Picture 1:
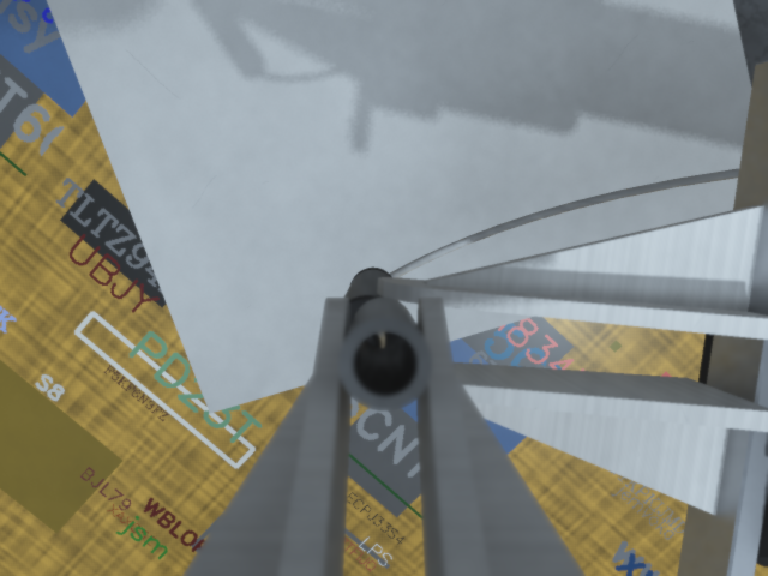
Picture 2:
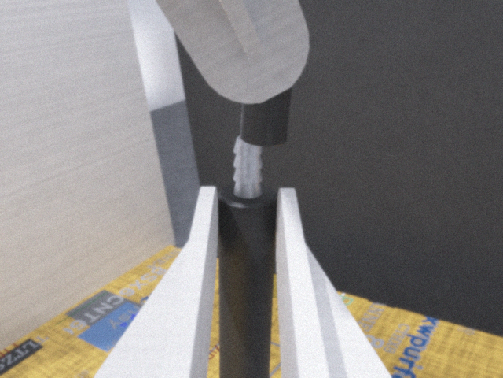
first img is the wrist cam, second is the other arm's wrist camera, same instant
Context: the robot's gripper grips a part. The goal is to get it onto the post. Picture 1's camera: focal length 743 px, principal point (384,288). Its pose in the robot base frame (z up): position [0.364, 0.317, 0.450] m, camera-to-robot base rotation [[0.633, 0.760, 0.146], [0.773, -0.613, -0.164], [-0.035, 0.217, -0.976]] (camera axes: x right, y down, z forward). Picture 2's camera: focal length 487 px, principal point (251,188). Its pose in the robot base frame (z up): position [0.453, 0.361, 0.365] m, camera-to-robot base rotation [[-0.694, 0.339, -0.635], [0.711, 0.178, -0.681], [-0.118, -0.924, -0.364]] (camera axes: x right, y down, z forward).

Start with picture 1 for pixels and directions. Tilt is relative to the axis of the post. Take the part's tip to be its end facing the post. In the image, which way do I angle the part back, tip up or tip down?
Tip up
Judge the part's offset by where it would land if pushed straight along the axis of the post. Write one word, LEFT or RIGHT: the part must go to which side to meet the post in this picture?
LEFT
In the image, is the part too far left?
No
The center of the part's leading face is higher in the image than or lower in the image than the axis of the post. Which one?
Higher
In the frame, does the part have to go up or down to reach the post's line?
It has to go down in the frame.
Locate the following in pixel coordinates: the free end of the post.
(365,343)
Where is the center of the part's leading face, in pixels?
(383,327)
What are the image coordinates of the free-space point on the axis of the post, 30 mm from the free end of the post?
(360,384)
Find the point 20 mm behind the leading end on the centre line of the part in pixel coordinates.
(384,341)
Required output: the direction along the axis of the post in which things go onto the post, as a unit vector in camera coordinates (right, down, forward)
[0.00, -0.08, 1.00]
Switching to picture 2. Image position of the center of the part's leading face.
(263,139)
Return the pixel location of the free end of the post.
(248,137)
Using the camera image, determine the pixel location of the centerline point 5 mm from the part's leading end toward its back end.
(265,115)
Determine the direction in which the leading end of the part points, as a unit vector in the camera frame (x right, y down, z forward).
[-0.07, 0.92, 0.39]
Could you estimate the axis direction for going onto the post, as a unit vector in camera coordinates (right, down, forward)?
[-0.02, 0.92, 0.39]
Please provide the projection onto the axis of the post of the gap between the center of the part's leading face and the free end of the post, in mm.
0 mm
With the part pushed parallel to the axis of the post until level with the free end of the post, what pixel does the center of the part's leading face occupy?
(263,141)
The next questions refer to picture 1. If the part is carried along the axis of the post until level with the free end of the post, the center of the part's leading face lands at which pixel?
(383,326)
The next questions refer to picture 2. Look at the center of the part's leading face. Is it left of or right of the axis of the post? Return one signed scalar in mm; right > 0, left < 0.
3
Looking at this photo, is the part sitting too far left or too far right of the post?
It's sitting too far right.
